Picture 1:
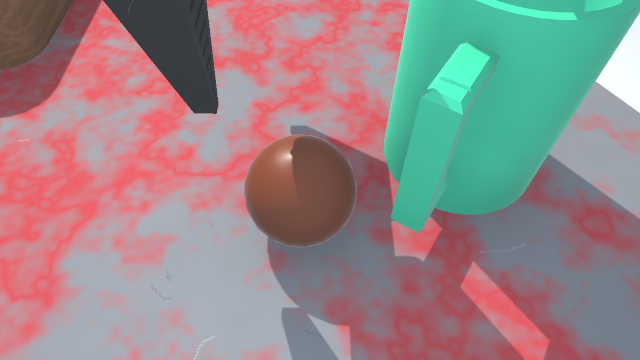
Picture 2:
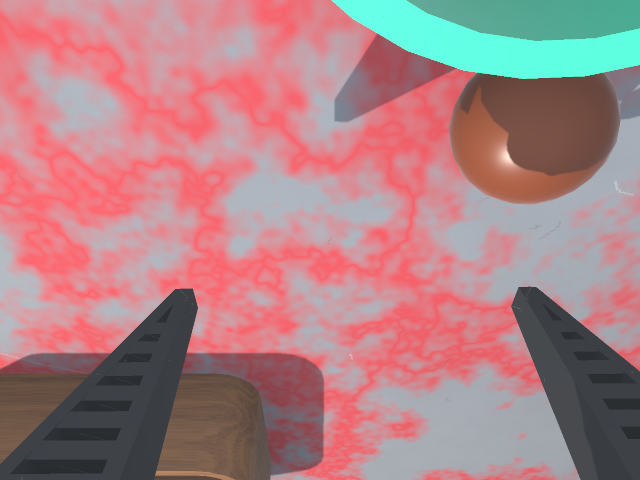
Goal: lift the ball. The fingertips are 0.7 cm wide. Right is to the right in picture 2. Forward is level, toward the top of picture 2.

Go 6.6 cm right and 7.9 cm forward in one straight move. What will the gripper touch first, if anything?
The mug
